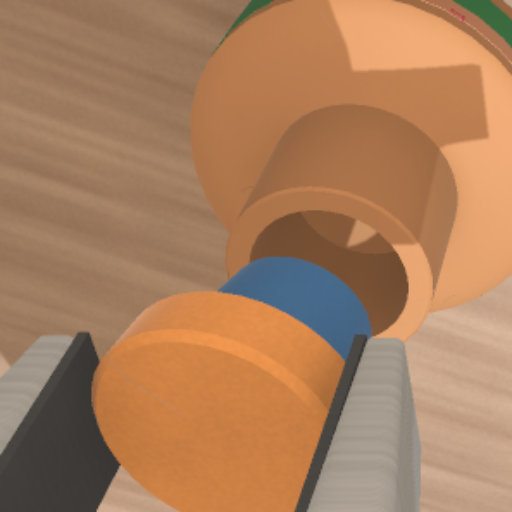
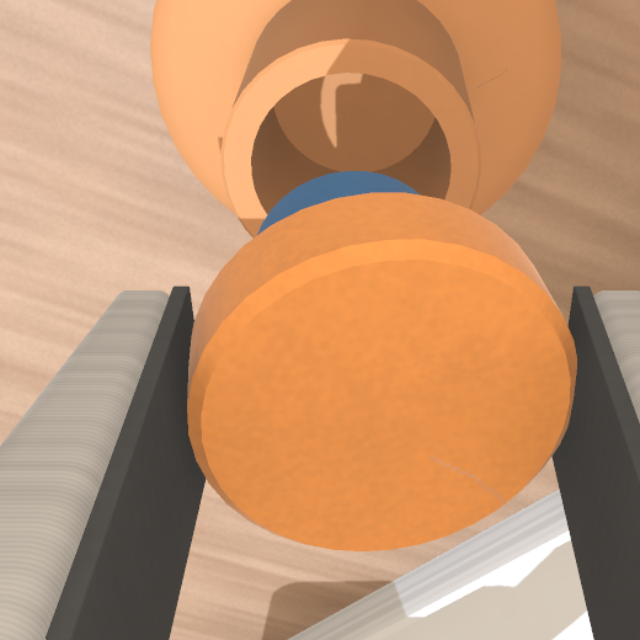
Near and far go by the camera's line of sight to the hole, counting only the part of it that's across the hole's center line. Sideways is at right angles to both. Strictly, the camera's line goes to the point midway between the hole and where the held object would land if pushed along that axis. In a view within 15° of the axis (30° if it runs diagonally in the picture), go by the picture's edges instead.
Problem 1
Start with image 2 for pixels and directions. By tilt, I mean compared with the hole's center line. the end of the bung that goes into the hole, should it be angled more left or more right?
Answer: right
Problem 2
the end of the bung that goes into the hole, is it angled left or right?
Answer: left
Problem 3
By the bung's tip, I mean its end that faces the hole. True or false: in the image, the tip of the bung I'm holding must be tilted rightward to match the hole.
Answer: True
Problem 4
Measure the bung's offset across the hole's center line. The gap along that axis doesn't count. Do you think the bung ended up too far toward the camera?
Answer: No
